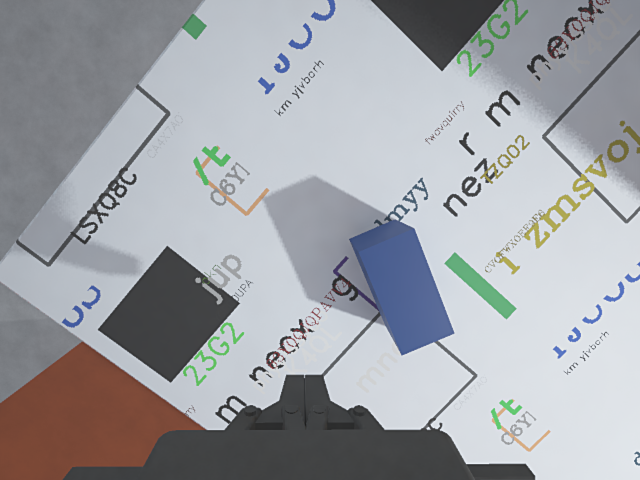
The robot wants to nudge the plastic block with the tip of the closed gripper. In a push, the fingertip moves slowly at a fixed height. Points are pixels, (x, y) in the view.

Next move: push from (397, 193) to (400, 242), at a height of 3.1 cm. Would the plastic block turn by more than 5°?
No.
